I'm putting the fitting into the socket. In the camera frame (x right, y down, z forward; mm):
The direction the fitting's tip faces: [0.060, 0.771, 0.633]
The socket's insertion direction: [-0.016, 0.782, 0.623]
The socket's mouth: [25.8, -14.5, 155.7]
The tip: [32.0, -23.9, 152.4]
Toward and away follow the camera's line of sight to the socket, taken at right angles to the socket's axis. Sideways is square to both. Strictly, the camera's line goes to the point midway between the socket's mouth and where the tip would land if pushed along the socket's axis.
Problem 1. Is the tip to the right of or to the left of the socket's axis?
Right
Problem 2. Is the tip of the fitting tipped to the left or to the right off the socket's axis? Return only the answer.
Right
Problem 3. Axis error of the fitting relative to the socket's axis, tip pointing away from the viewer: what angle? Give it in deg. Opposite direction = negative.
2
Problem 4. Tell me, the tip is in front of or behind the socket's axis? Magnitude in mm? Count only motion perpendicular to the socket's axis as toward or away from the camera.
4.6 mm behind
